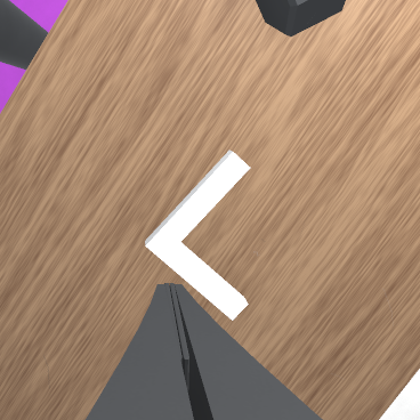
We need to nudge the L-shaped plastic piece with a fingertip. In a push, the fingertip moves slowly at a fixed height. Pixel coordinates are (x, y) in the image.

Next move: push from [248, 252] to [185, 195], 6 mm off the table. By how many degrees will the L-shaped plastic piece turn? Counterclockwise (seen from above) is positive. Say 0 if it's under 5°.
18
